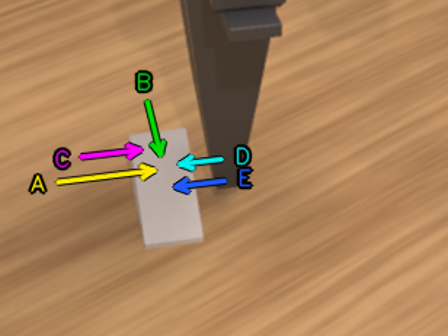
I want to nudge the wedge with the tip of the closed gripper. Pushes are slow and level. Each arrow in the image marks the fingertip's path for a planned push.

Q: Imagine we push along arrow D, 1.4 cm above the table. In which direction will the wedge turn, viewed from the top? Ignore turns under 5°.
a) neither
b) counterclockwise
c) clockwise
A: b
